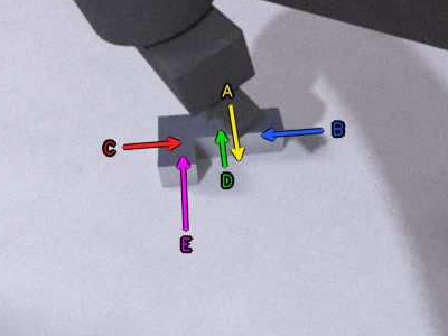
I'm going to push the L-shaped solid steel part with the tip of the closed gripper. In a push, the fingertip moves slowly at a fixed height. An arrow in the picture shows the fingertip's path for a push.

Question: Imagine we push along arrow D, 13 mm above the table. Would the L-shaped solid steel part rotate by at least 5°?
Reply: Yes
